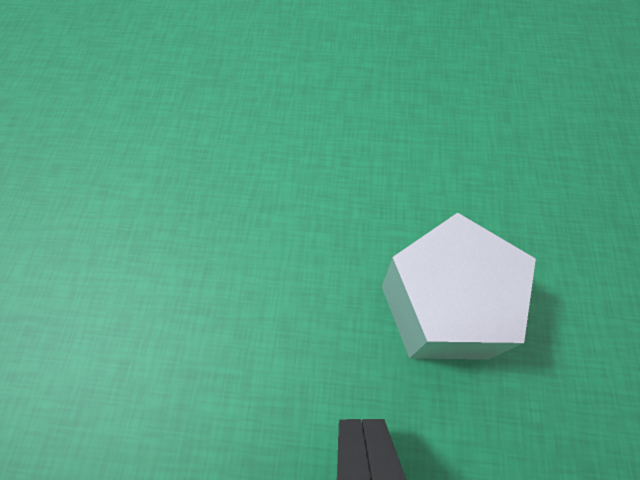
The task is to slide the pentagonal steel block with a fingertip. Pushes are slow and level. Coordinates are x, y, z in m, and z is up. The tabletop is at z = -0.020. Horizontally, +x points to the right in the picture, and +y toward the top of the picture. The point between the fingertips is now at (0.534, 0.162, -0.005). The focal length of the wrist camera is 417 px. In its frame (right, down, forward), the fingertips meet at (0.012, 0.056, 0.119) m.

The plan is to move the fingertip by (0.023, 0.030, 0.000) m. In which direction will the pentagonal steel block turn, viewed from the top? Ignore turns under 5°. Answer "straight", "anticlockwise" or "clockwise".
straight

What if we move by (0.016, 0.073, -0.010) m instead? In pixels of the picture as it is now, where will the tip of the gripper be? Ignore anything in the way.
(394, 223)

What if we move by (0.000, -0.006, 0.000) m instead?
(362, 459)

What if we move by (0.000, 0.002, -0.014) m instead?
(358, 429)

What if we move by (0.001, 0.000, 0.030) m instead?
(377, 435)
